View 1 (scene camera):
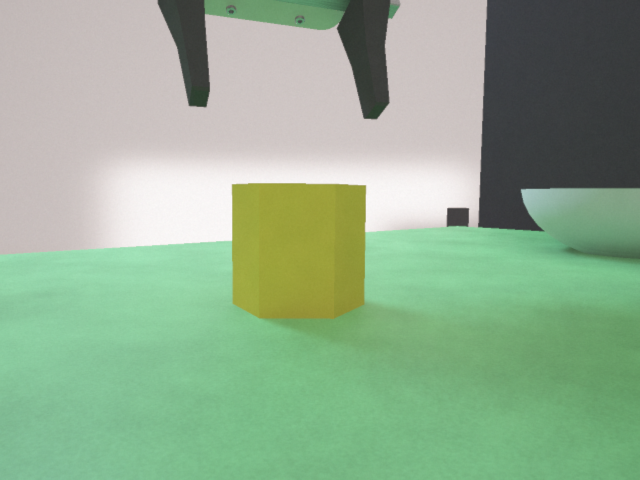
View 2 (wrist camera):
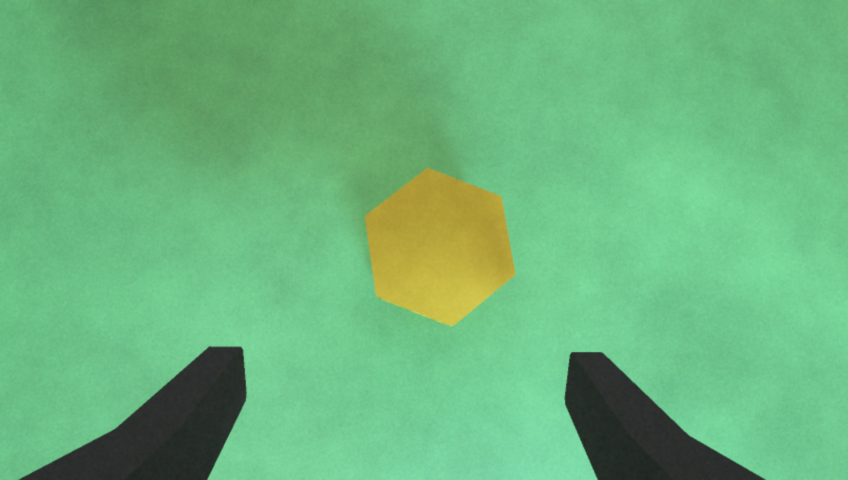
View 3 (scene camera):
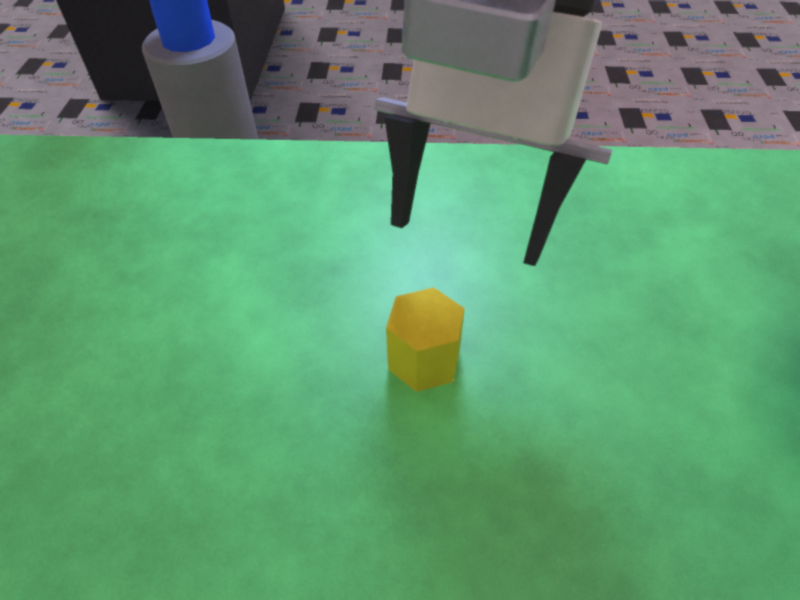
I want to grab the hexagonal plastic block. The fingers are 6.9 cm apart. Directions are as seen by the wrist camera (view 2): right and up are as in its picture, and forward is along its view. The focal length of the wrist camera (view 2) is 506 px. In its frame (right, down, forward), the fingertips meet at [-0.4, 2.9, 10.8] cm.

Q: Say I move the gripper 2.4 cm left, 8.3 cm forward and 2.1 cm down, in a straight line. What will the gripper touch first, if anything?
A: The table

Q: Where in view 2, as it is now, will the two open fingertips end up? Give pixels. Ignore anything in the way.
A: [257, 369] and [441, 372]

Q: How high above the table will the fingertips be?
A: -1.1 cm
